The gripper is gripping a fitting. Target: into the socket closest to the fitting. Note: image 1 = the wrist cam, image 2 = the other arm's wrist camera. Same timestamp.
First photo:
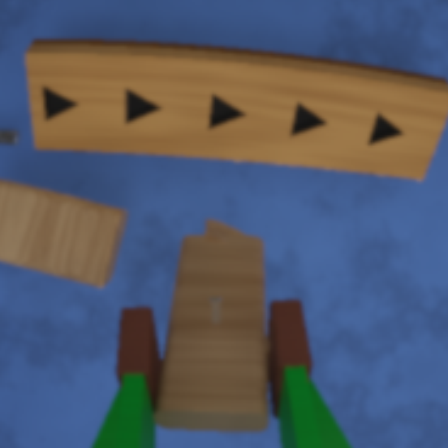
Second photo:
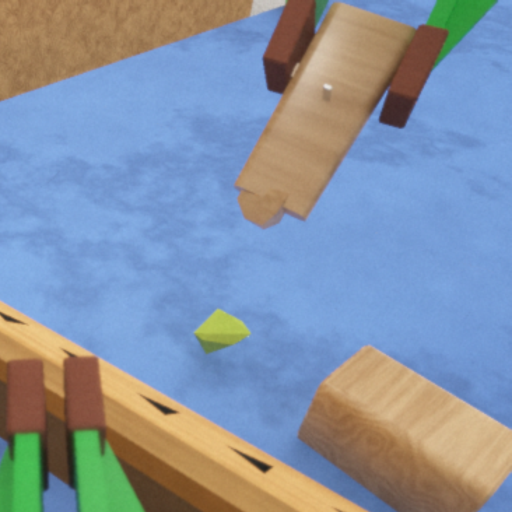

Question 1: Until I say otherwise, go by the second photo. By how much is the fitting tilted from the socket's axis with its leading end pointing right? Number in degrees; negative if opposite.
-3
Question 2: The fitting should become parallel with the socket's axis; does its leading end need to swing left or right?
right
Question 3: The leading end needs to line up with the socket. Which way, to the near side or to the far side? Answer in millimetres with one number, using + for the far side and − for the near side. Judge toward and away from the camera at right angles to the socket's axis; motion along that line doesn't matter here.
-3
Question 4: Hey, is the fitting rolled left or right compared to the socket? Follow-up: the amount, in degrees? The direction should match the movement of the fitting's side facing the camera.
7° right
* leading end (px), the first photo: (223, 229)
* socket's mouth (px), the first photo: (222, 112)
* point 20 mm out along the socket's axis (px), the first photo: (223, 144)
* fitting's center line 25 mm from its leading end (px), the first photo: (219, 299)
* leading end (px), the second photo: (256, 224)
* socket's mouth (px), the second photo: (160, 406)
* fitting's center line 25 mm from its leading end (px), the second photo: (305, 141)
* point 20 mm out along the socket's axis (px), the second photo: (192, 344)
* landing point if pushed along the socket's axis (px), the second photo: (163, 406)
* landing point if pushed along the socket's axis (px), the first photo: (222, 120)
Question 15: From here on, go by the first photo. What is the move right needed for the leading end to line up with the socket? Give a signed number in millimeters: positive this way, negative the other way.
0
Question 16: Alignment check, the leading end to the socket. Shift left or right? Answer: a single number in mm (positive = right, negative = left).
0
